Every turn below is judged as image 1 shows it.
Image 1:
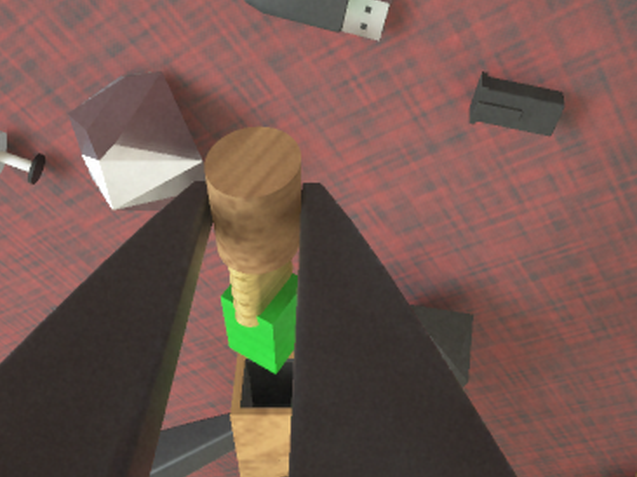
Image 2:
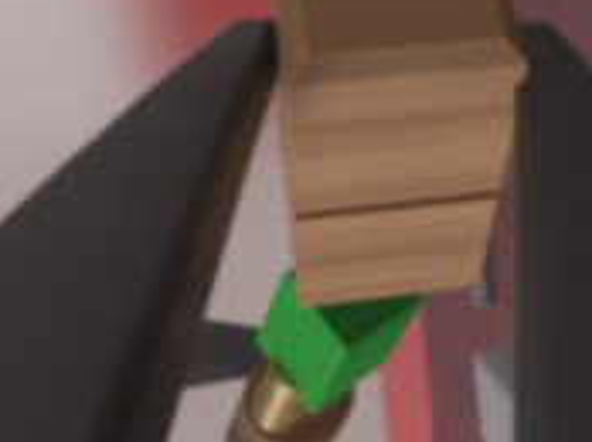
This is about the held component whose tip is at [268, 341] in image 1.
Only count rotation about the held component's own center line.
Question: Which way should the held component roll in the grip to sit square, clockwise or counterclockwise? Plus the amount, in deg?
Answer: counterclockwise, 31.3°
